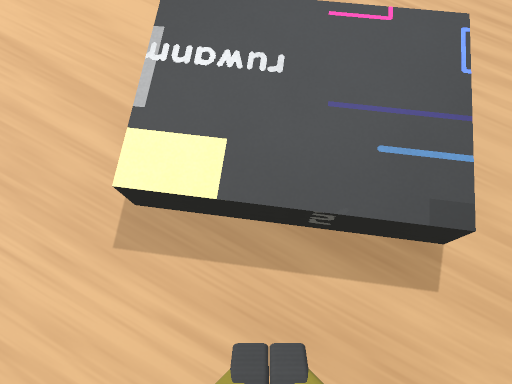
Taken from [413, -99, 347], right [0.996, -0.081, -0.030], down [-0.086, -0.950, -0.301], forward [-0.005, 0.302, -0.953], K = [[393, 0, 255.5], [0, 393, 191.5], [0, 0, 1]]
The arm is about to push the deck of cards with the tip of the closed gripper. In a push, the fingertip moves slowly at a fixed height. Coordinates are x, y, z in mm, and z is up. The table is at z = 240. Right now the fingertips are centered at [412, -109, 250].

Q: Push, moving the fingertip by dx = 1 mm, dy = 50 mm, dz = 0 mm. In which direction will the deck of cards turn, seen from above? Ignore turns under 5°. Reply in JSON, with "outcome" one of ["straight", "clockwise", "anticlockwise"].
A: {"outcome": "clockwise"}
